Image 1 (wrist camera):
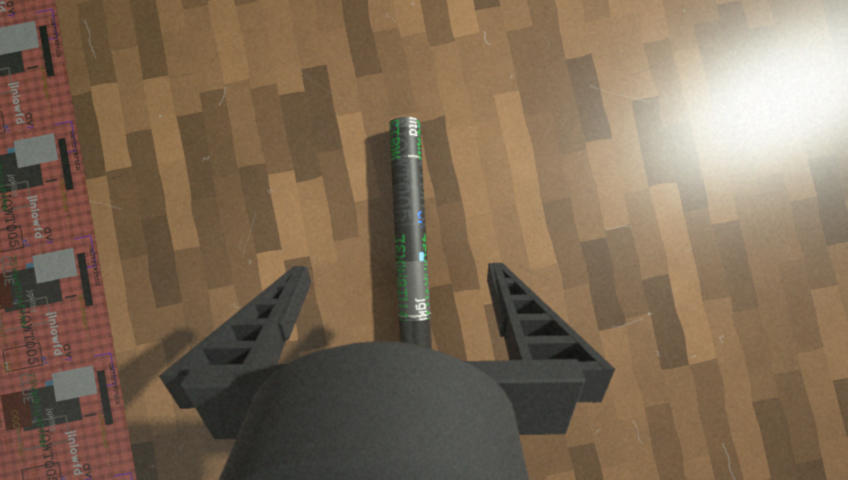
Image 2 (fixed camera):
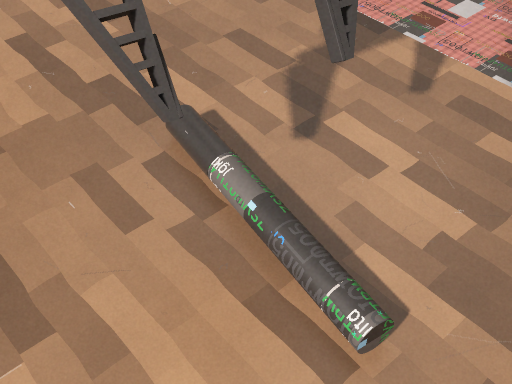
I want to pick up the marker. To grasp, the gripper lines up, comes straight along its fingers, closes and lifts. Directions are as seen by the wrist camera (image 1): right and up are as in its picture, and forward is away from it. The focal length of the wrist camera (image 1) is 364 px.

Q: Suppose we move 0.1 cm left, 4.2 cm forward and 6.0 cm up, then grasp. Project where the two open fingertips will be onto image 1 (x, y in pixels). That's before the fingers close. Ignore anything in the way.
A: [336, 139] and [470, 136]

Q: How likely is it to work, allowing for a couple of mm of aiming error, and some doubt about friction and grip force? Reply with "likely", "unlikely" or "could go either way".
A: unlikely
